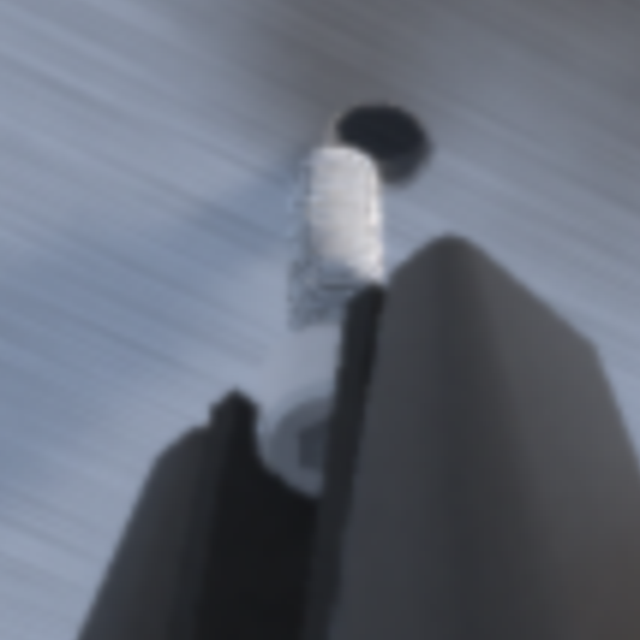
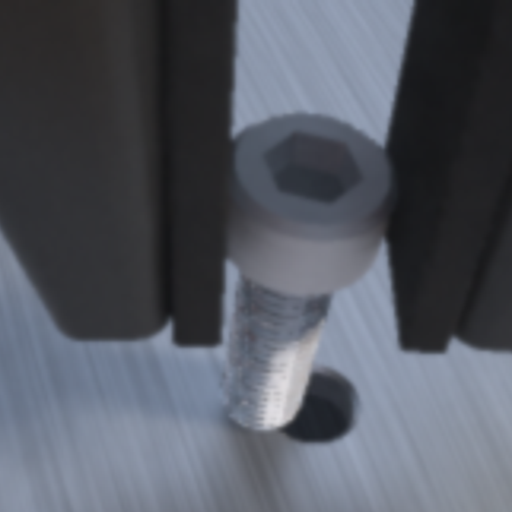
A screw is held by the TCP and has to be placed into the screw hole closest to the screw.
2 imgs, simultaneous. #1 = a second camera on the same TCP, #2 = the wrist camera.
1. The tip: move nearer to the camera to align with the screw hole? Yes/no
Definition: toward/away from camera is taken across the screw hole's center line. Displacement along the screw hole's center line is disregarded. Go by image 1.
Yes
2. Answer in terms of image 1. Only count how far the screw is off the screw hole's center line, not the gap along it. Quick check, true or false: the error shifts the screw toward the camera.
False
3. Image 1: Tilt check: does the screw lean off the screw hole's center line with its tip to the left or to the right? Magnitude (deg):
Left, 6°
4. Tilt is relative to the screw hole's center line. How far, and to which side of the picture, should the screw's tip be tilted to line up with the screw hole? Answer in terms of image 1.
6° to the right
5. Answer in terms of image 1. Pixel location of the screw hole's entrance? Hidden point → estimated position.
(377, 148)
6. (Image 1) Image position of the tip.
(335, 181)
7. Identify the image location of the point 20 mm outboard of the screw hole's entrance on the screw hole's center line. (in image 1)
(347, 378)
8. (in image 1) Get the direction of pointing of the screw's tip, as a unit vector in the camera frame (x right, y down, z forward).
[-0.15, -0.62, 0.77]
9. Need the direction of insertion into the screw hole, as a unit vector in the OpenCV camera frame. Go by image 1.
[-0.06, -0.60, 0.80]
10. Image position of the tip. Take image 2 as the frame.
(260, 396)
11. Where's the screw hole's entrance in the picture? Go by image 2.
(311, 403)
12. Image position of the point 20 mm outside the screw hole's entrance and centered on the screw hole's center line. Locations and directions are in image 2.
(353, 171)
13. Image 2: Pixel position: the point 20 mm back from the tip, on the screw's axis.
(308, 188)
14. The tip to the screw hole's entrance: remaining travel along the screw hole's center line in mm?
0.4 mm
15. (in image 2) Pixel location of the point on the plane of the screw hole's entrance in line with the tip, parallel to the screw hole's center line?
(260, 399)
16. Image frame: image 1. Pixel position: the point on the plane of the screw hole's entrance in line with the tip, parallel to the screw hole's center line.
(335, 177)
